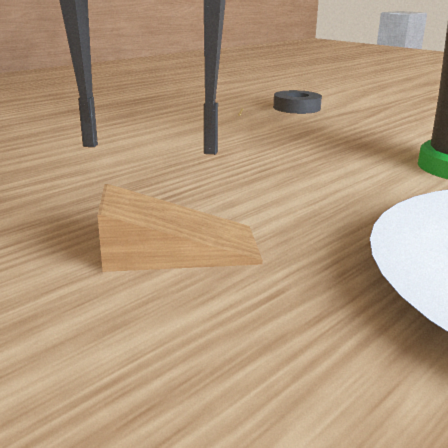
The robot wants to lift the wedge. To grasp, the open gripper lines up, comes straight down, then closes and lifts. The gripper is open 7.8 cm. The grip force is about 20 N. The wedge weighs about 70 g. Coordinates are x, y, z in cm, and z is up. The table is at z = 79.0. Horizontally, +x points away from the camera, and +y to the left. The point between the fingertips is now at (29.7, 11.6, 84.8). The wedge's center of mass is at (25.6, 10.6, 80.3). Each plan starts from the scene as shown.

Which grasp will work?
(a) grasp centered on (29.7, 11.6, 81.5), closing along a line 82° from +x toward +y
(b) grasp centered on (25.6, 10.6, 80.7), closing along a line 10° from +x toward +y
(b)
